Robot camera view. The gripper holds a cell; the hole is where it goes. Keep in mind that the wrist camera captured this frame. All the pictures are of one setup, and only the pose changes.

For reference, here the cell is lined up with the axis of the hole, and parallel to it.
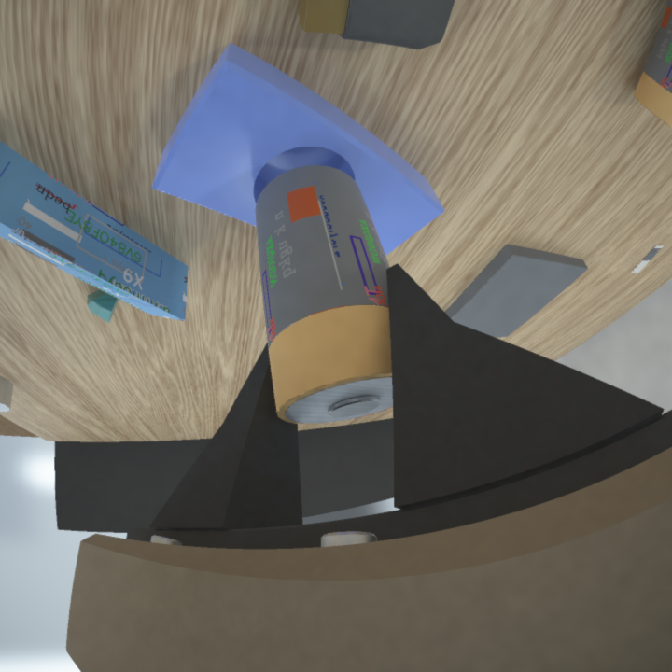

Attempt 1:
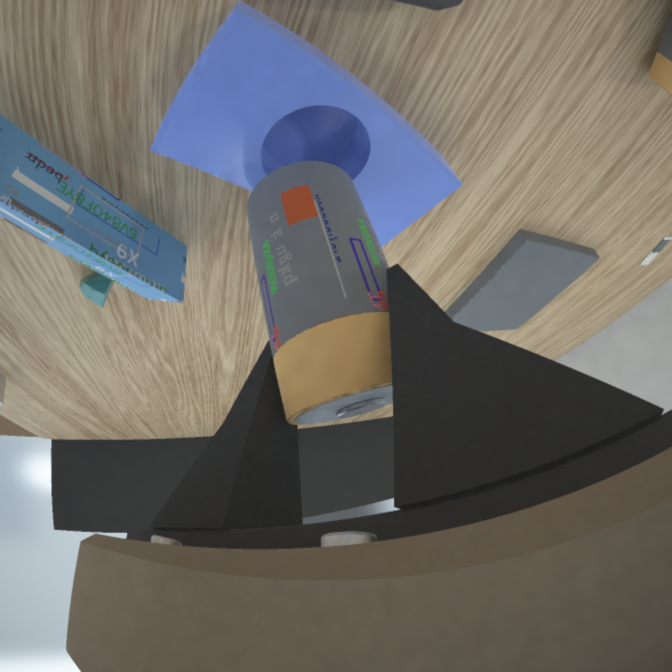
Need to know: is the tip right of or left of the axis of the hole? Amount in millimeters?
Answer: 8 mm left

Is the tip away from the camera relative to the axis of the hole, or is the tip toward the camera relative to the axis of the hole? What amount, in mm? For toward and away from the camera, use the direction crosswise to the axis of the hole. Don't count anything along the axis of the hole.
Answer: 9 mm away

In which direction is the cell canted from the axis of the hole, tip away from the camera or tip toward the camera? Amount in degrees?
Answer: 5° toward
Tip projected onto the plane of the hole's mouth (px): (297,182)
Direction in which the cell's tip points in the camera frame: [-0.26, -0.90, 0.36]

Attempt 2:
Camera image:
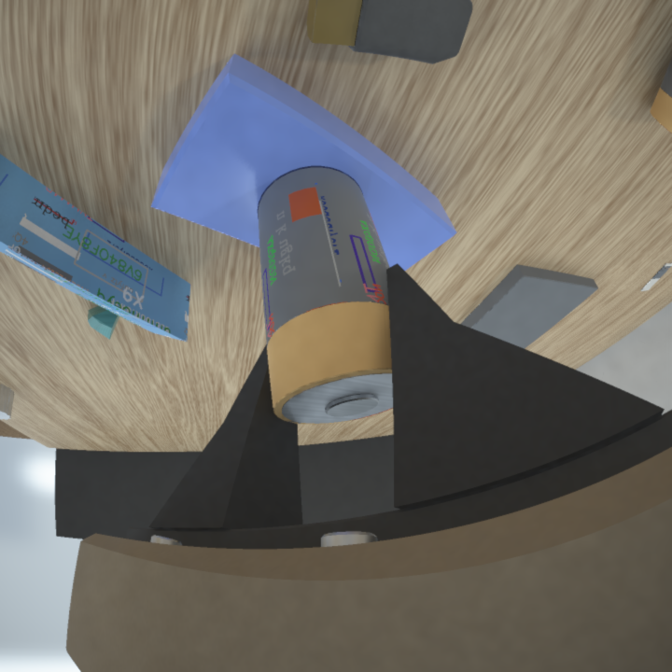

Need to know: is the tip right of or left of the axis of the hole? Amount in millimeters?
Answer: 0 mm

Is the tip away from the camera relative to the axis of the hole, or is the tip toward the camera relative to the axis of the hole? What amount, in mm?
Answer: 0 mm

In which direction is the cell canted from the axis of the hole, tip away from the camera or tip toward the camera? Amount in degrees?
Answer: 0°
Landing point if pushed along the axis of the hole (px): (311,210)
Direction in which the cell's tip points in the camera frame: [-0.18, -0.86, 0.47]

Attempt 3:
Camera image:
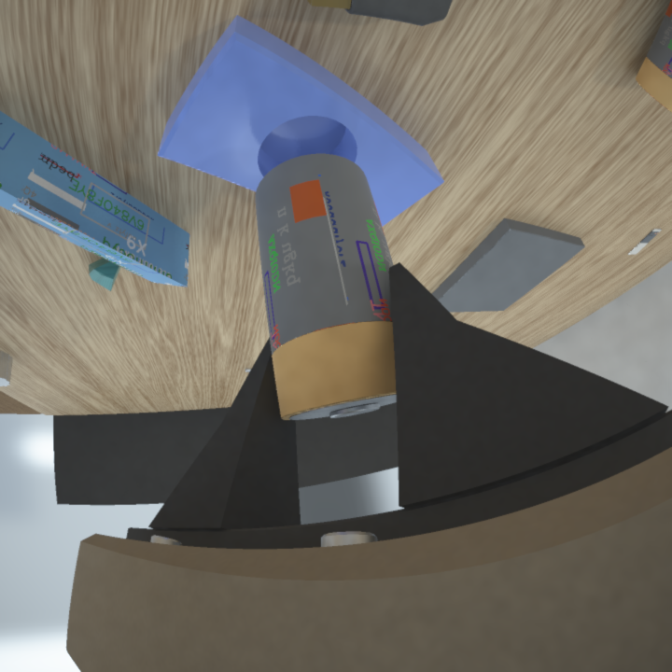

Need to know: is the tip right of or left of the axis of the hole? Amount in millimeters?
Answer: 1 mm left

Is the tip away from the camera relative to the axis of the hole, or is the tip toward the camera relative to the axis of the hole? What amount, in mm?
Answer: 2 mm toward

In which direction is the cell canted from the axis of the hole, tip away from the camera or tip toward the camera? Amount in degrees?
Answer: 5° toward
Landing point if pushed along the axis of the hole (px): (302,154)
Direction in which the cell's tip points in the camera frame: [-0.18, -0.94, 0.29]

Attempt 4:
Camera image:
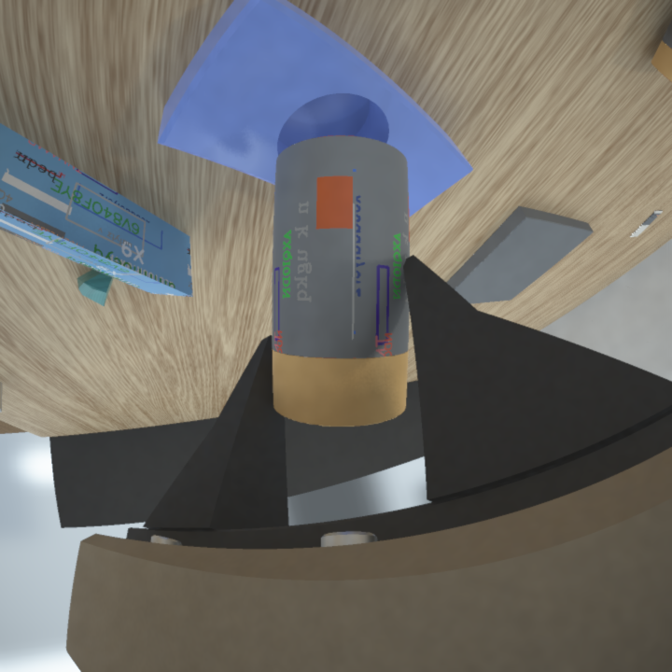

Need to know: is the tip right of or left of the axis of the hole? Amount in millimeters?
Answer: 1 mm left

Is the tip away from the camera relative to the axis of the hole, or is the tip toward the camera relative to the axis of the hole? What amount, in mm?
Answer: 4 mm toward

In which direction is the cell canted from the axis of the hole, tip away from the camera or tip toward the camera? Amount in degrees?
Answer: 22° toward
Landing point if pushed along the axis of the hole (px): (327,133)
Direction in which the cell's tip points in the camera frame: [0.01, -1.00, -0.09]

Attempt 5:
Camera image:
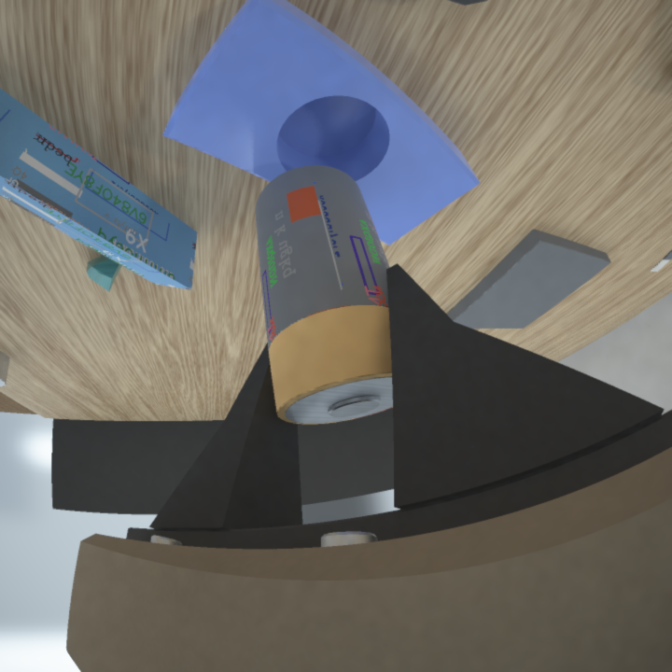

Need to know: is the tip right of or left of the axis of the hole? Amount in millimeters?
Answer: 11 mm left

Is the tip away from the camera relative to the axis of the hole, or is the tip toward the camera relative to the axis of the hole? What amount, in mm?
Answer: 15 mm away

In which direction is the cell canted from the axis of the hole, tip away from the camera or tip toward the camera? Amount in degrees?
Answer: 2° away
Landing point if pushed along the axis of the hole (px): (306,188)
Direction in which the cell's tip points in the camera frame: [-0.20, -0.88, 0.44]

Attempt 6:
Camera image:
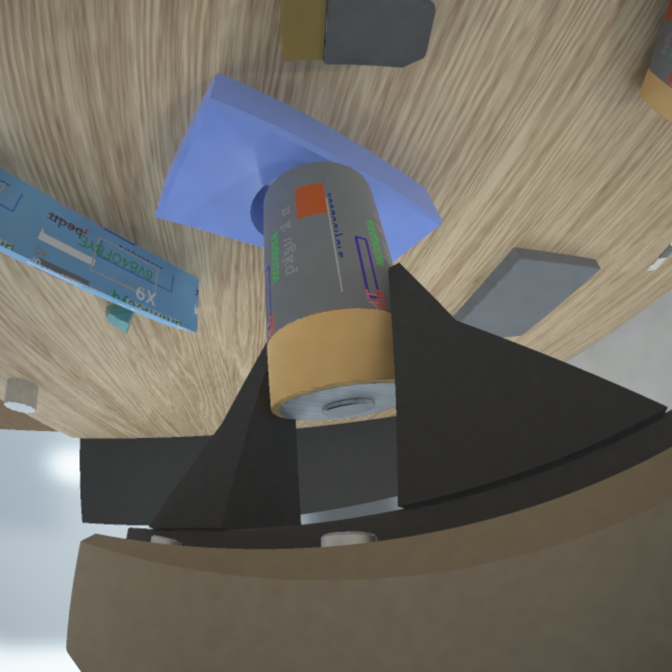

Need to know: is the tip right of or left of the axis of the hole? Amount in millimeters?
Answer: 6 mm right

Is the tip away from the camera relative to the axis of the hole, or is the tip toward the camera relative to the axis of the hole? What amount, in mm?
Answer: 9 mm toward

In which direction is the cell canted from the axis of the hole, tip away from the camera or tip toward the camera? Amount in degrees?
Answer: 1° toward
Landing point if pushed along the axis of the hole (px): (314,188)
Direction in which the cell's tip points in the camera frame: [-0.13, -0.90, 0.42]

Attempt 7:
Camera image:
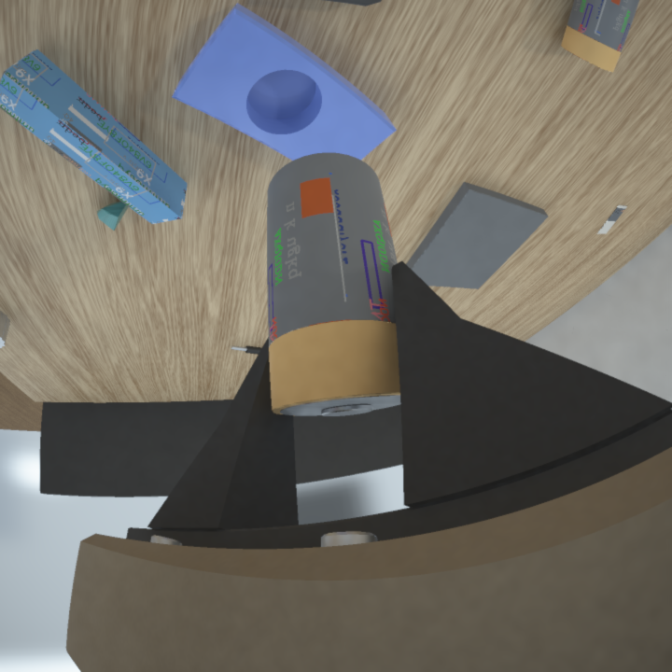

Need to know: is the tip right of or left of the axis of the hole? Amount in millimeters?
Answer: 5 mm right

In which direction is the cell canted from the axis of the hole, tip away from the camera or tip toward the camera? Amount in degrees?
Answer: 8° toward
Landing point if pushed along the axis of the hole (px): (296,101)
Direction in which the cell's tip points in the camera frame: [-0.10, -0.95, 0.31]
